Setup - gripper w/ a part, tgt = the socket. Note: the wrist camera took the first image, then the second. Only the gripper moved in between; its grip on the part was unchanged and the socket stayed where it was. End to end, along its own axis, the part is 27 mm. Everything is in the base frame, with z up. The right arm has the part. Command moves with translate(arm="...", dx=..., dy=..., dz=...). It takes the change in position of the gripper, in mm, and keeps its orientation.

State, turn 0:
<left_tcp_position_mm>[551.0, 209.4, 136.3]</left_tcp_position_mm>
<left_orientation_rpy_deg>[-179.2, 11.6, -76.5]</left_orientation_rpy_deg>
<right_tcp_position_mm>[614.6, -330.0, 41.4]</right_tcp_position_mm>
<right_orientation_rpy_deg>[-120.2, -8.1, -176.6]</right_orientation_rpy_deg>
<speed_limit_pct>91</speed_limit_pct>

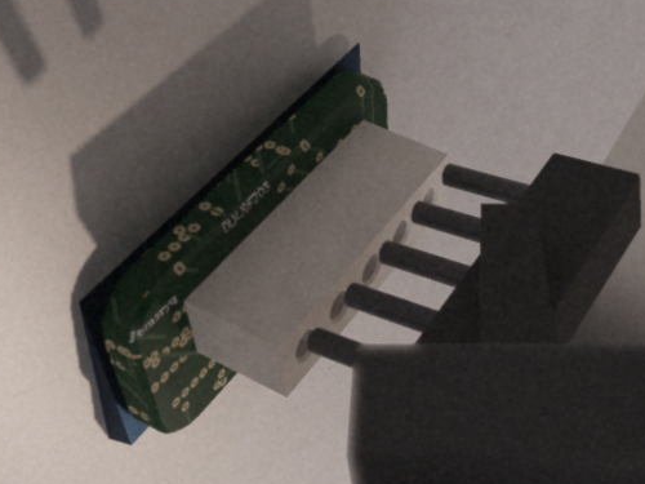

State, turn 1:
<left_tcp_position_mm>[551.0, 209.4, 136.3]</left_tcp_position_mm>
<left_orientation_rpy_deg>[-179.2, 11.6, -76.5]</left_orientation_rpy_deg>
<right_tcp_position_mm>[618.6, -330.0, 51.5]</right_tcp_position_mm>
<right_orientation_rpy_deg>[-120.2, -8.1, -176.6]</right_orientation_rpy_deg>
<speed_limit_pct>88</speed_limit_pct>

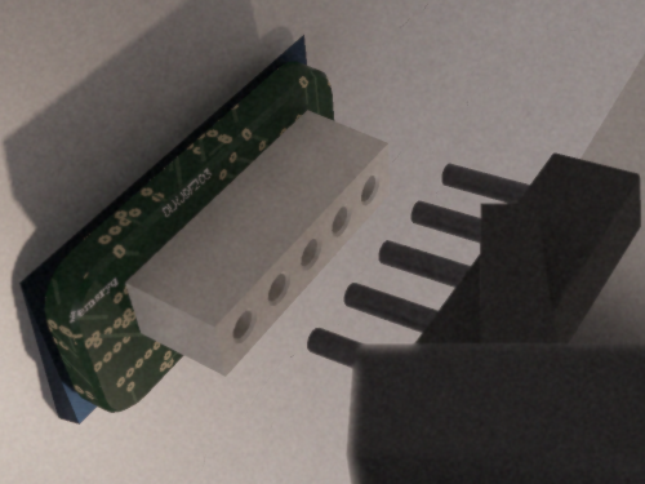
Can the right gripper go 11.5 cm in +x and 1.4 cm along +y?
translate(arm="right", dx=115.0, dy=14.0, dz=0.0)
